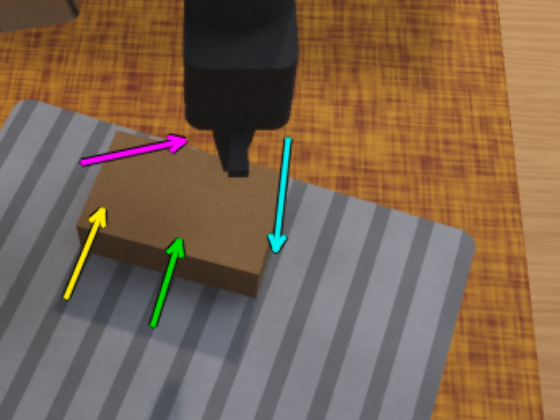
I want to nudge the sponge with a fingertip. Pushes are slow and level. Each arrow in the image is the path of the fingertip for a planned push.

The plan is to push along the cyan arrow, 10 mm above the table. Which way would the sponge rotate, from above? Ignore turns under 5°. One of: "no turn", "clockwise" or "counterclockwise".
clockwise
